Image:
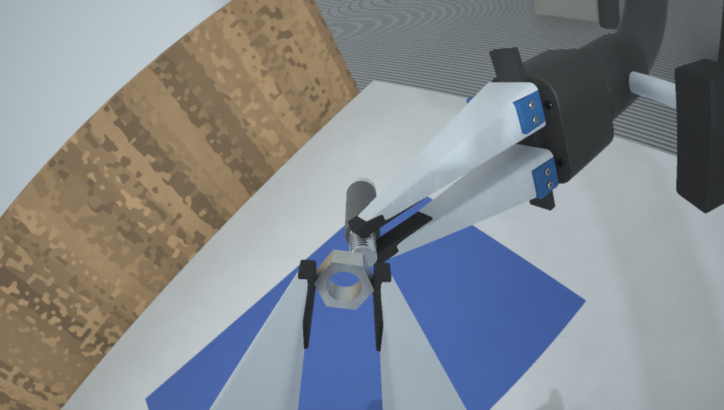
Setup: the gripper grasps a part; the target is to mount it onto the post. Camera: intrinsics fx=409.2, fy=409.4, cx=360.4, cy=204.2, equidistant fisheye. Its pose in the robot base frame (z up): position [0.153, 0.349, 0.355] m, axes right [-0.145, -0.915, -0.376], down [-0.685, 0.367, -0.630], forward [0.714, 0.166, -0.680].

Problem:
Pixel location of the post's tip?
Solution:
(363, 258)

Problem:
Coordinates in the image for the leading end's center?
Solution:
(345, 272)

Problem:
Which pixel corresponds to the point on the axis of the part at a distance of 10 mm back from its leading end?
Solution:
(344, 286)

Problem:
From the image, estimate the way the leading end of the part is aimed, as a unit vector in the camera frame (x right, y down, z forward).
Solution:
[0.01, -0.36, 0.93]

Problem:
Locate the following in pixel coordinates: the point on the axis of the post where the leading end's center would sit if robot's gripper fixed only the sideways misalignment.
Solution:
(364, 280)

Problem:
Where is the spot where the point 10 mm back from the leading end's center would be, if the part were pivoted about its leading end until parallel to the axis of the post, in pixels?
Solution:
(344, 288)

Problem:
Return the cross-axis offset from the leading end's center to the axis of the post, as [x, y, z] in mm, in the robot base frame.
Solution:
[-2.1, -5.1, -6.1]

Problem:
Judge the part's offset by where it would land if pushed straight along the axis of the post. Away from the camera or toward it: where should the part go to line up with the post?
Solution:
Away from it

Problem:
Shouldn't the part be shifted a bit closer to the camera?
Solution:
No

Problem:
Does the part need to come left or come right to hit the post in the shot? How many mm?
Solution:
Right, 7.3 mm

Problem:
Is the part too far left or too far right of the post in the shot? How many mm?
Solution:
Left, 7.3 mm

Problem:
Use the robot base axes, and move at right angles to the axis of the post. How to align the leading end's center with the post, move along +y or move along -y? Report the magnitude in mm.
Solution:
5.1 mm -y

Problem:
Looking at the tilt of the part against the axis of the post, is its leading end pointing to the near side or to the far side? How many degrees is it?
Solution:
5° to the far side

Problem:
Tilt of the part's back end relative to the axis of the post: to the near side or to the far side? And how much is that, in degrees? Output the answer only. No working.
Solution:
5° to the near side

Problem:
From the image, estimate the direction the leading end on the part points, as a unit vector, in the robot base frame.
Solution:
[0.91, 0.02, -0.41]

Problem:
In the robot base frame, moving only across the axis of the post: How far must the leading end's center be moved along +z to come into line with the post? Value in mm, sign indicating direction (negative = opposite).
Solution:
-6.1

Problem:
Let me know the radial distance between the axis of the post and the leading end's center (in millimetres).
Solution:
8.2
